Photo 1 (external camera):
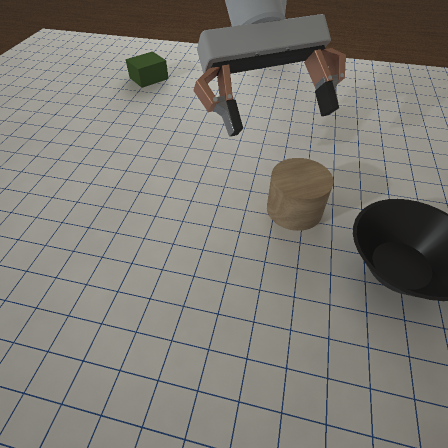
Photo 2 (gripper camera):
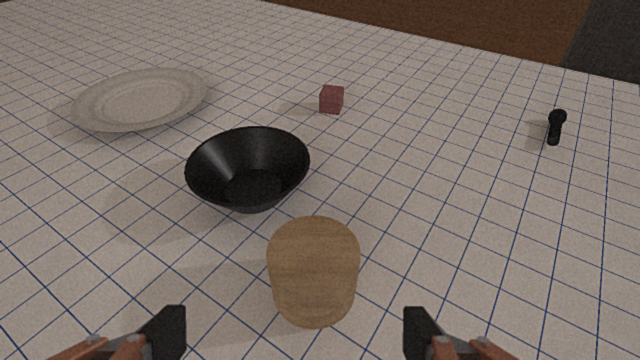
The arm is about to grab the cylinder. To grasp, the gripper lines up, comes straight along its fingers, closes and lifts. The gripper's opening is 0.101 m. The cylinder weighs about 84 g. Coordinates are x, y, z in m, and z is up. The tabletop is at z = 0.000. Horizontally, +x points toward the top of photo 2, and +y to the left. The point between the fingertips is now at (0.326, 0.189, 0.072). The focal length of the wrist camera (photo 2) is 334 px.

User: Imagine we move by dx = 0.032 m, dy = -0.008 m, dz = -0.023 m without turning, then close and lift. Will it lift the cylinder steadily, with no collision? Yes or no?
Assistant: No

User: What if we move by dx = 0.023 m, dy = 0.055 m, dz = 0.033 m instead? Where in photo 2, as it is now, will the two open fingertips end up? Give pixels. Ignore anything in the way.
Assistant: (58, 245) and (283, 247)

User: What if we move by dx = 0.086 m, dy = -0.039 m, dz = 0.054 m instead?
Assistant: (276, 127) and (462, 128)

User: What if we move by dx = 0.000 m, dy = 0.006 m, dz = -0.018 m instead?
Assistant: (184, 342) and (384, 343)

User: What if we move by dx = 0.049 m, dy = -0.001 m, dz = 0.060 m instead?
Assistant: (184, 163) and (408, 164)

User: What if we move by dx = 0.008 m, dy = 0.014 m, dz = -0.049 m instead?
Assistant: (189, 349) and (362, 350)

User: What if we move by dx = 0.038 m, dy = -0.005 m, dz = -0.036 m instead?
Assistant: (227, 290) and (389, 291)

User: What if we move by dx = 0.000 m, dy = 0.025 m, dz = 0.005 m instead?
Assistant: (129, 323) and (349, 324)
